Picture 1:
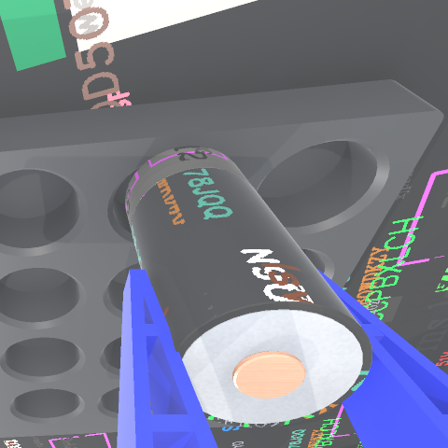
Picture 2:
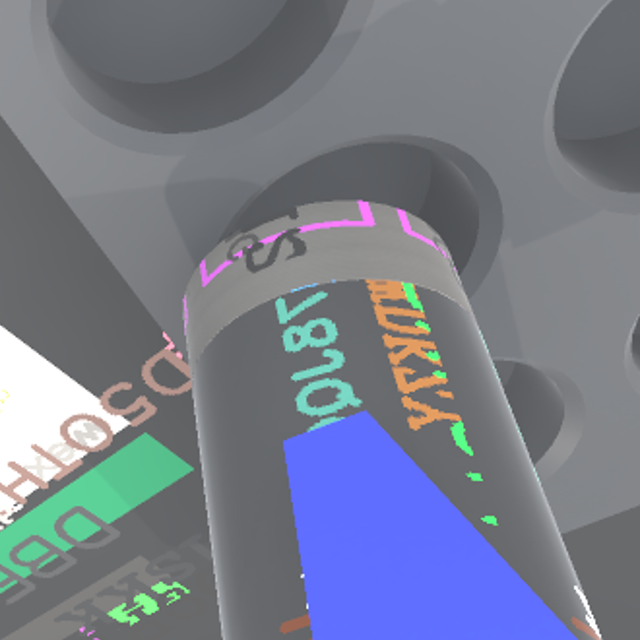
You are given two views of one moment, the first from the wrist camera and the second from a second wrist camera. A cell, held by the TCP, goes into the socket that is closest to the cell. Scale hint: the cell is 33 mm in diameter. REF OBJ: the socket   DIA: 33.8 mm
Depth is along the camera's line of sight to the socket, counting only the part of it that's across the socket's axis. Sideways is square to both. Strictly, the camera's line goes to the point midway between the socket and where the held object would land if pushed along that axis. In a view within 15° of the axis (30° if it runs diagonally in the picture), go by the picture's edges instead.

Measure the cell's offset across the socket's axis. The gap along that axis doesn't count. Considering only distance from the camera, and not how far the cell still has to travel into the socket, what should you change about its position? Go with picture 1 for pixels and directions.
Move it farther from the camera

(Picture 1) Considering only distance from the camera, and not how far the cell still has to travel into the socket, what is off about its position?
It is too close to the camera

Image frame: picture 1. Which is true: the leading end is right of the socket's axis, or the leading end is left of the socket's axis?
right

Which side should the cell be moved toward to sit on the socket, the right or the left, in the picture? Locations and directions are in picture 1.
left

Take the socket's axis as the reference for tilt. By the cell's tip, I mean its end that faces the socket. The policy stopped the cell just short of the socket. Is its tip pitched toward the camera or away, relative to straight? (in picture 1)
Its tip is pitched away from the camera.

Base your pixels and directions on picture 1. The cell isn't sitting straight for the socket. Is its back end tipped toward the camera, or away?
Toward

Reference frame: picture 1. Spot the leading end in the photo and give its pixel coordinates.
(182, 197)

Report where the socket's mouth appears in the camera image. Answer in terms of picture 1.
(169, 204)

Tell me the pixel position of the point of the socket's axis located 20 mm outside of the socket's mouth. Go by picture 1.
(190, 252)

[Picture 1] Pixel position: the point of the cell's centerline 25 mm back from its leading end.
(207, 248)

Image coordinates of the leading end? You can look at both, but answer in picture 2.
(311, 295)

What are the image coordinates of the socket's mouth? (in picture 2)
(351, 265)

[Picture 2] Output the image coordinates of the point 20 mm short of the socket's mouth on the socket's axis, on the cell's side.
(411, 360)

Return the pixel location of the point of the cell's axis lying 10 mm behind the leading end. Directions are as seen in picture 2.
(325, 353)

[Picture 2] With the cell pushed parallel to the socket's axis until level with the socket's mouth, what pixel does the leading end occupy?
(302, 278)

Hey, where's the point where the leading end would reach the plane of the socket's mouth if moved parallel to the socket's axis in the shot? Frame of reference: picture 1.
(178, 188)

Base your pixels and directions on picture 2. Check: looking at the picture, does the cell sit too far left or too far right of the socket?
Too far left
